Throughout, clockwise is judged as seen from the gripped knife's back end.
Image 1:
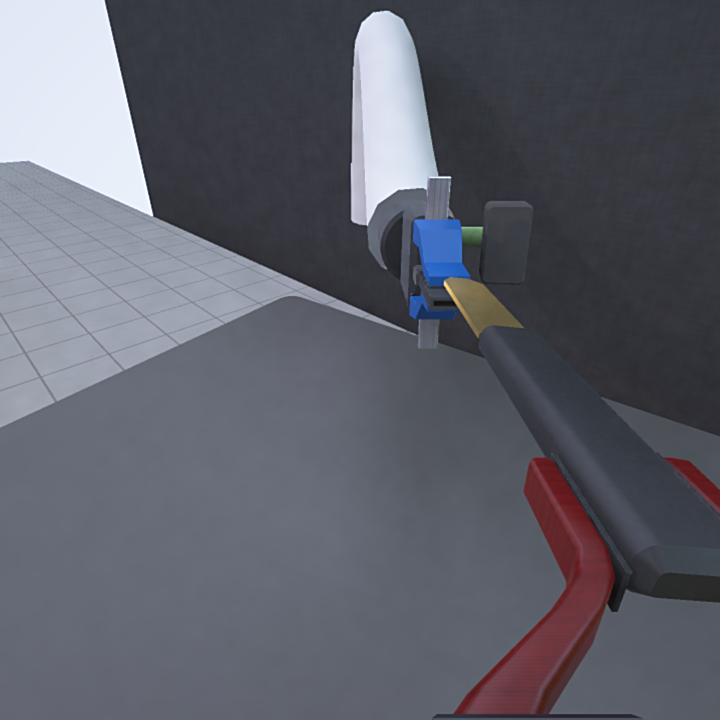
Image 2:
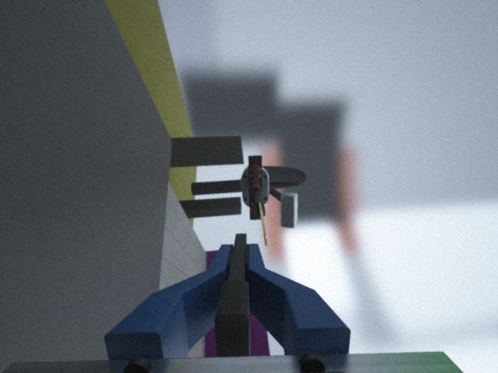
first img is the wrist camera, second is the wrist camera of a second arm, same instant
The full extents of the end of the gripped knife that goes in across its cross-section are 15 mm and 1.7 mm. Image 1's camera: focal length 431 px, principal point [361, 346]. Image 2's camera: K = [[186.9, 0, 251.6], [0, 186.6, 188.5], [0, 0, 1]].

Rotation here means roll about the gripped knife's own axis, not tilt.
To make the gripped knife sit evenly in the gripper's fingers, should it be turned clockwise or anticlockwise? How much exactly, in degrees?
Anticlockwise, 6°
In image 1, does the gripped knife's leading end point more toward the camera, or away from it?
Away
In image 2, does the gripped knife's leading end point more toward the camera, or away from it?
Toward
